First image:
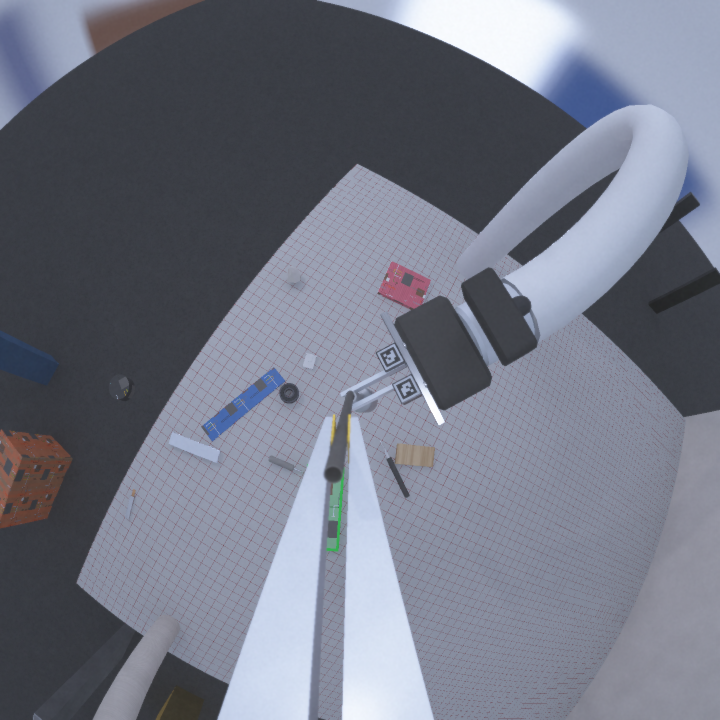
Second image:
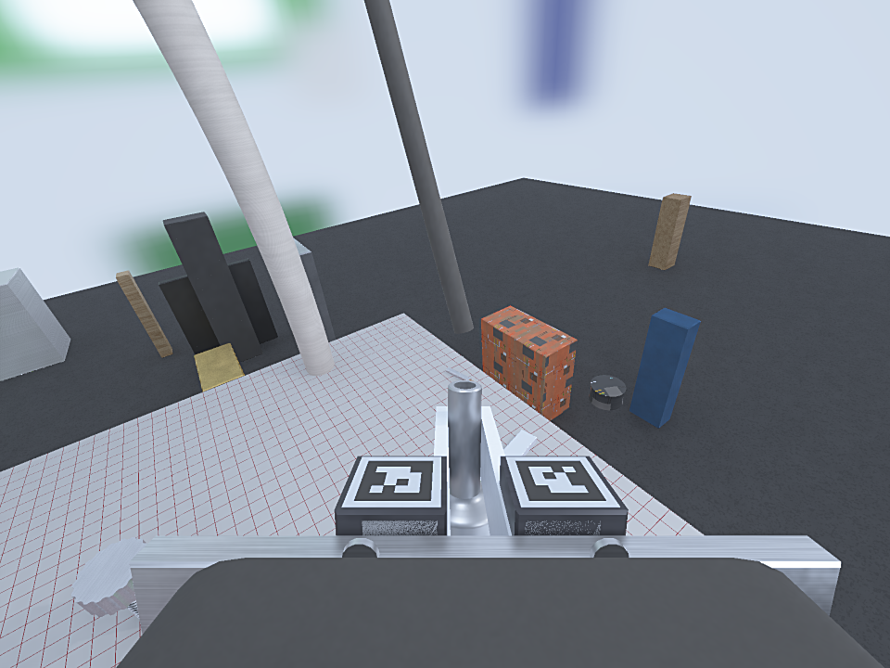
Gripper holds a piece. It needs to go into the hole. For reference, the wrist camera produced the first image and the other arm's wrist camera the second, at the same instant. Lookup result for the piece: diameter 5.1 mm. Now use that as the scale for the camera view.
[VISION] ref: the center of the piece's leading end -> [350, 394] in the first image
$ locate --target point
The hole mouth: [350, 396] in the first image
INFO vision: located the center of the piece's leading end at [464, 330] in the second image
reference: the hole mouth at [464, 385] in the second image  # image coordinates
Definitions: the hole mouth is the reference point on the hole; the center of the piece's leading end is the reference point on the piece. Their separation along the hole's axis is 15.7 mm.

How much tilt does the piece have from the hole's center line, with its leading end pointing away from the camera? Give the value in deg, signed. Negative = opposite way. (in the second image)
5

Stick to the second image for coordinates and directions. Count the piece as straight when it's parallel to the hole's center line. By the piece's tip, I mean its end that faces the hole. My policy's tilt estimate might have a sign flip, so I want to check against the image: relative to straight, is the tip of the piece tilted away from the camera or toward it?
The tip is tilted away from the camera.

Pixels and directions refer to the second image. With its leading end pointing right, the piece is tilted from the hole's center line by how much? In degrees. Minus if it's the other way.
15

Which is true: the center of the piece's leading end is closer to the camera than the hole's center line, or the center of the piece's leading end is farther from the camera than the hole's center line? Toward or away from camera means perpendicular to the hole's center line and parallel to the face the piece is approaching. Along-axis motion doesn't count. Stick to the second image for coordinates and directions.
closer

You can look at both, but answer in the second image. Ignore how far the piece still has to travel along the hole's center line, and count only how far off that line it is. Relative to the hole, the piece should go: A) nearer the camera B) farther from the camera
B
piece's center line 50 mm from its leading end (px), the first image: [347, 406]
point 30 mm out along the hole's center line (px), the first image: [341, 394]
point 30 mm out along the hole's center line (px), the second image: [465, 272]
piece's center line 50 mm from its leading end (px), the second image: [408, 118]
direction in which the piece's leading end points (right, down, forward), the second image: [0.26, 0.93, 0.26]
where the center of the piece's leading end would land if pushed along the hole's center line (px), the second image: [463, 388]
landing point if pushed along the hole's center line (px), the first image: [354, 395]

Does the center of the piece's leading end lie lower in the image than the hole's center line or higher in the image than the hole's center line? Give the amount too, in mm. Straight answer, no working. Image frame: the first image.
higher, 1 mm
